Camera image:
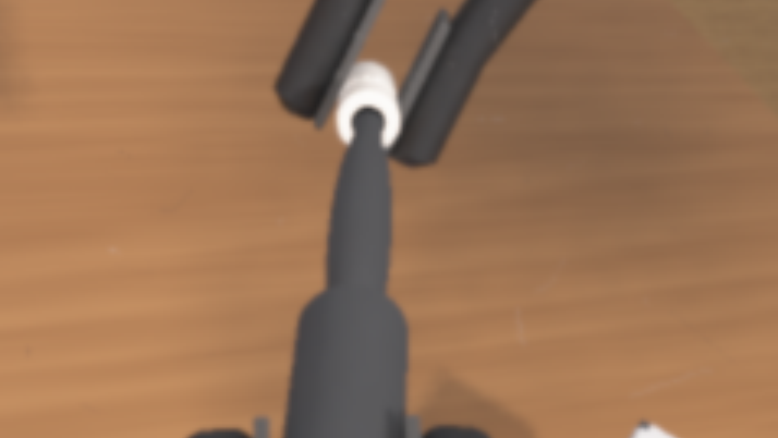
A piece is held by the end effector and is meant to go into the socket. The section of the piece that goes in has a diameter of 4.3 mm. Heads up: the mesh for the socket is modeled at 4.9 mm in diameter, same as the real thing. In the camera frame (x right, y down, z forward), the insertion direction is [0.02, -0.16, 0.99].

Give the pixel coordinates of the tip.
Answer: (368, 125)

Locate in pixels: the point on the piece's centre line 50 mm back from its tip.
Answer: (351, 349)

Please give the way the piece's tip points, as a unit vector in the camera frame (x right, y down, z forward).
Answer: [0.06, -0.43, 0.90]

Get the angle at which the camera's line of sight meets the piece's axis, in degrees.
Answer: 28 degrees

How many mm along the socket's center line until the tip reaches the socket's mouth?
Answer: Unclear when looking along the axis: roughly 0 to 16 mm. A side view would settle it.

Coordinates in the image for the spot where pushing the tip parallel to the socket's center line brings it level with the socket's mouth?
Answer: (367, 112)

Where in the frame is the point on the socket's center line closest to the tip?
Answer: (368, 136)

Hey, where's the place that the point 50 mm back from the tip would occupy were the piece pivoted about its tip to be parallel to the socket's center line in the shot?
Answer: (373, 228)

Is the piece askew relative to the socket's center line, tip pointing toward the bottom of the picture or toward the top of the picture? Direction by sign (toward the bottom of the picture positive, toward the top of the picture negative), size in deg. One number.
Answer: -16

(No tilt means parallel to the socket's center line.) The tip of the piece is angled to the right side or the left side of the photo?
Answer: It is angled to the right side.

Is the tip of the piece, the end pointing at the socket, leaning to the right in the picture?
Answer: Yes

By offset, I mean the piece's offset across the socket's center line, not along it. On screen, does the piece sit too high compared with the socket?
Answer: Yes

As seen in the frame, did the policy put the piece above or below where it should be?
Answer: Above
